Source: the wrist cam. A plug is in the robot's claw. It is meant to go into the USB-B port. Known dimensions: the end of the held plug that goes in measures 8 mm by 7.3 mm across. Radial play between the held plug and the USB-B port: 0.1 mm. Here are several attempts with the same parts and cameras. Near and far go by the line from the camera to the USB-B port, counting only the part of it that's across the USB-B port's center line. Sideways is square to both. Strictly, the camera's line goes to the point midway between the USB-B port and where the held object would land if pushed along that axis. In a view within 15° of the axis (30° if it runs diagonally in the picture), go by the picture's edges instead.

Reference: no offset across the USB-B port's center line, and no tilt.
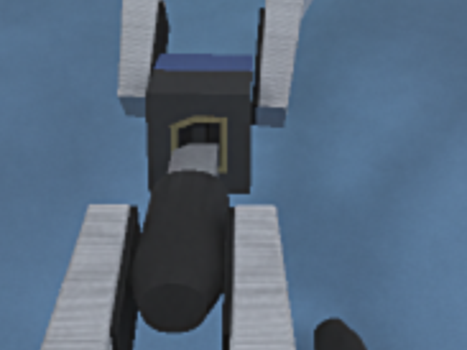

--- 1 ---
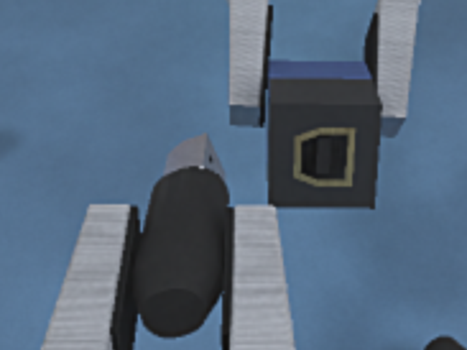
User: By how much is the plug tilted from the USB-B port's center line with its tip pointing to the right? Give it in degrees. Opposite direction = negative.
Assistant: 0.1

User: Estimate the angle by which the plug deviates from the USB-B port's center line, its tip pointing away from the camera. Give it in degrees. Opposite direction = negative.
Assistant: -2.3
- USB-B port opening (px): [324, 157]

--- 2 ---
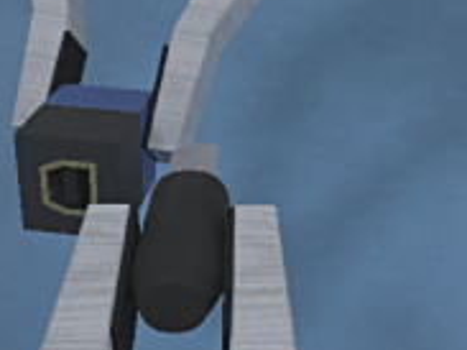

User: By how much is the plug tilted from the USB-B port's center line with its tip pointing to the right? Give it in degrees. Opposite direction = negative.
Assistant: -6.0

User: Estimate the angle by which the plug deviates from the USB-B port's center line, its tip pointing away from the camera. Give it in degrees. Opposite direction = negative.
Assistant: 6.6
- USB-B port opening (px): [68, 187]

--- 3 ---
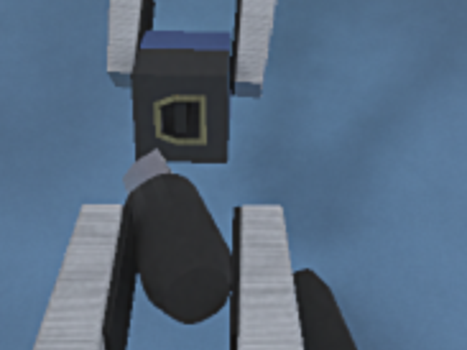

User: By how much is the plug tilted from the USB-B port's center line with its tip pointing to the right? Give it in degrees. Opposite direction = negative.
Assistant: -12.2

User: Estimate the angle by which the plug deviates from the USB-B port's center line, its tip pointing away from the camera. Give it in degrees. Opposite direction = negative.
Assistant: 13.2
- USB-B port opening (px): [180, 120]

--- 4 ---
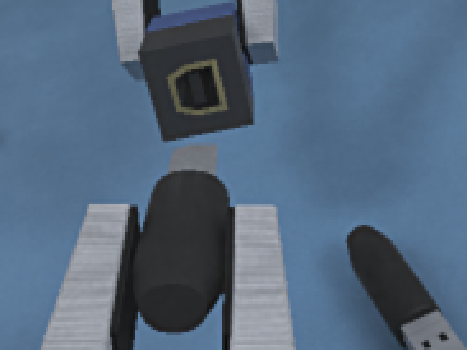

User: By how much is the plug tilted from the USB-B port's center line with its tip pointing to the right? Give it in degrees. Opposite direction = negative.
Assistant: 0.6

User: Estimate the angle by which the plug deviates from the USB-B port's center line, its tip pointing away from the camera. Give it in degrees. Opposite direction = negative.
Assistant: 2.0
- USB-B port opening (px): [196, 89]

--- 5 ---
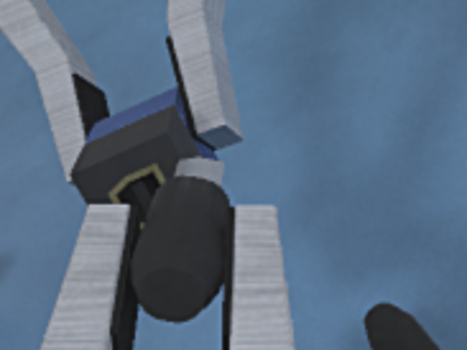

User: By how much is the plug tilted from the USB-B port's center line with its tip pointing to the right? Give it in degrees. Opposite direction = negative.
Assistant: 1.9

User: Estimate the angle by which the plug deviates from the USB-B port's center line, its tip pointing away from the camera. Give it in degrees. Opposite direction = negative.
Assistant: 5.8
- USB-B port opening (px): [144, 200]

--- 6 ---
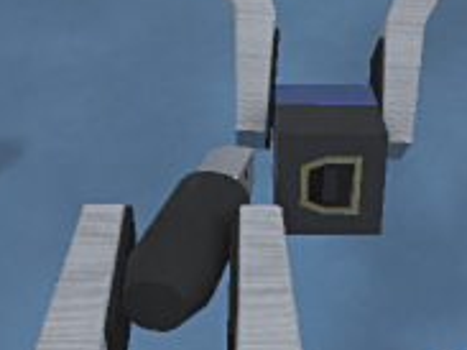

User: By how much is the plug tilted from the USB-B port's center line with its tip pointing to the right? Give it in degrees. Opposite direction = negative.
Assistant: 11.5

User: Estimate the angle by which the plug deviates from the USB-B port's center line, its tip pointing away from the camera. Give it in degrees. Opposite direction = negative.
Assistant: 2.5
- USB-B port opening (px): [330, 185]

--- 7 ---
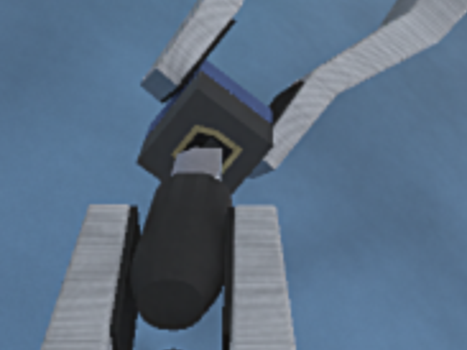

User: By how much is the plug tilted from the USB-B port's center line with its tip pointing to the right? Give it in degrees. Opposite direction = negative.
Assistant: 1.4

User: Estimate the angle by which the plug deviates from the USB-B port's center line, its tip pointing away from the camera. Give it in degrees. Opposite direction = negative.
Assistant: -1.8
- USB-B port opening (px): [204, 154]
